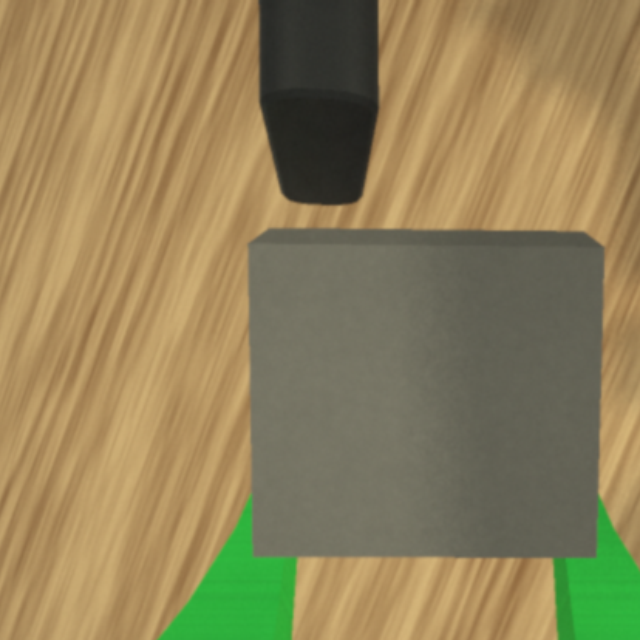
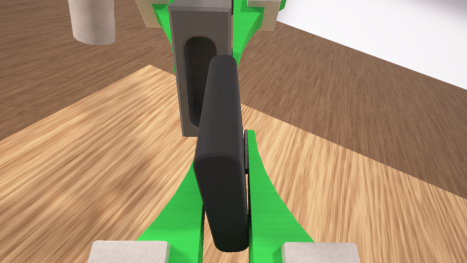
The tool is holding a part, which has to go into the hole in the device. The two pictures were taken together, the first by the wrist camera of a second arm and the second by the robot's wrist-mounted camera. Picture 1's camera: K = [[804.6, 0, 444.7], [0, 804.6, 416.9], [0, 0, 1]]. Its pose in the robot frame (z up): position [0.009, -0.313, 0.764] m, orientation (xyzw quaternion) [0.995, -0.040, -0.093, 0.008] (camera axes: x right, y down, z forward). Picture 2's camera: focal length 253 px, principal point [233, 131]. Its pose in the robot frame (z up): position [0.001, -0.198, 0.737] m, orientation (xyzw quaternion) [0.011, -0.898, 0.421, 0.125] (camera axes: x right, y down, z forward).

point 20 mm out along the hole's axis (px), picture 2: [196, 110]

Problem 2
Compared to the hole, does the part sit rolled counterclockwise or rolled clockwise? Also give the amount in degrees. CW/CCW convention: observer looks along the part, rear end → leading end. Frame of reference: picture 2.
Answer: 7.0° counterclockwise

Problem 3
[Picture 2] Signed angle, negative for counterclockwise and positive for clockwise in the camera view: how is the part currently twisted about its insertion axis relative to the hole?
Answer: -7.0°
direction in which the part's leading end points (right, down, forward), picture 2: [-0.01, -0.62, 0.78]

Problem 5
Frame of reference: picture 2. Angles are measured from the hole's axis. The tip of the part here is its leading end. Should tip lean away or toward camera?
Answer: away

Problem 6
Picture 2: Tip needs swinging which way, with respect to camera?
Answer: Away from the camera.
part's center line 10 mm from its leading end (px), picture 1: [320, 69]
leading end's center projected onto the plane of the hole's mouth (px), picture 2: [228, 90]
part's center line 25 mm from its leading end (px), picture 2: [227, 141]
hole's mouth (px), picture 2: [201, 88]
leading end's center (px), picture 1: [321, 164]
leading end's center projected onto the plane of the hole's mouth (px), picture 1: [321, 269]
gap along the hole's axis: 0.011 m

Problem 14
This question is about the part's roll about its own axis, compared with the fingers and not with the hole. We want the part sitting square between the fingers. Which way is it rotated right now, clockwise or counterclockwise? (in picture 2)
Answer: Right now it's rotated counterclockwise, by 7.0°.

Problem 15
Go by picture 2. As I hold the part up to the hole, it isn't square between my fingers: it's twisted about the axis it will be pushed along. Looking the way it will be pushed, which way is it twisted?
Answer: Counterclockwise

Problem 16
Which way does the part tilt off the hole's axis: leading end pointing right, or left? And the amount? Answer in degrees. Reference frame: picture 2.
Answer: 0.7° left

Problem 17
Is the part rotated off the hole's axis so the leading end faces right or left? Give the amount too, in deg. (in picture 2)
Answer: 0.7° left

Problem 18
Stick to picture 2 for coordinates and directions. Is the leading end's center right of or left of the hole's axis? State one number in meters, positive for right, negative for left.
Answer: 0.012

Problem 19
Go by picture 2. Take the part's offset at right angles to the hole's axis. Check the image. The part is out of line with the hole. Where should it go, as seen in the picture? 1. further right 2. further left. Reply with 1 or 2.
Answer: 2
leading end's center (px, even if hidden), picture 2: [228, 102]
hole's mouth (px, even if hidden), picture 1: [432, 269]
